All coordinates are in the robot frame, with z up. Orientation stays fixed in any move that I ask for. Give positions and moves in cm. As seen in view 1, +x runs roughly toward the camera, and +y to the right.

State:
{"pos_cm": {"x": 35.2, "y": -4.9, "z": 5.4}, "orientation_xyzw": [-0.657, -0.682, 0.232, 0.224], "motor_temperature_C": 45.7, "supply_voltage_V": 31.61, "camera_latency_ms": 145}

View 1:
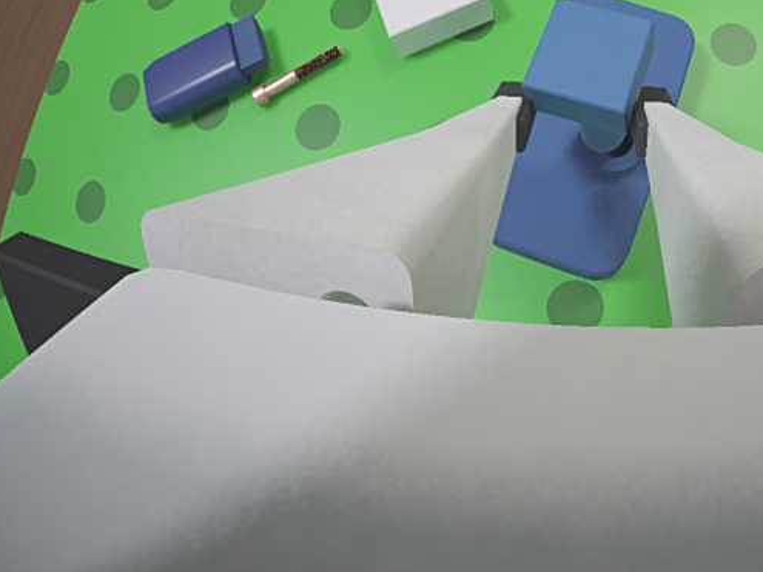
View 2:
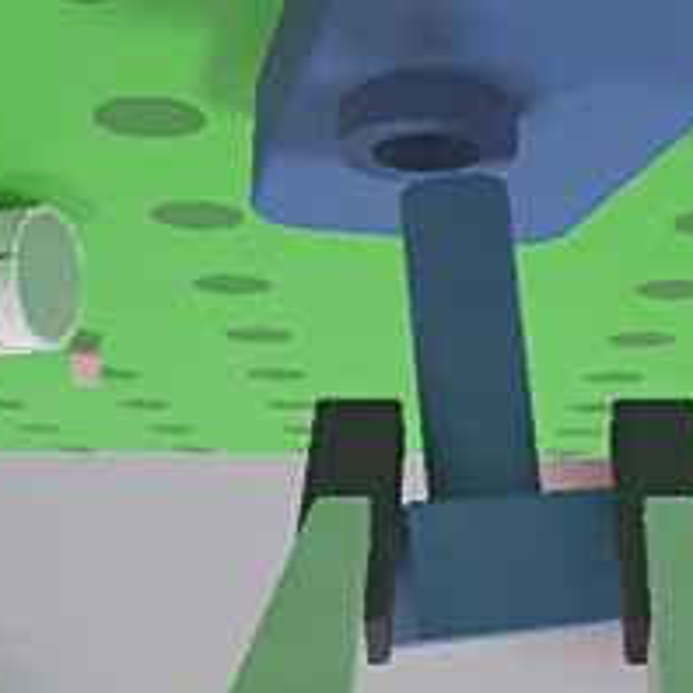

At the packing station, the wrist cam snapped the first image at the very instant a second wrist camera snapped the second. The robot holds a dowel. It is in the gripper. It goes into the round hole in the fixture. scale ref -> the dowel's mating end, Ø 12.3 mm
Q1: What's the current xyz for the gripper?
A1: {"x": 35.2, "y": -4.9, "z": 5.4}
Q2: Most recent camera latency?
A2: 145 ms
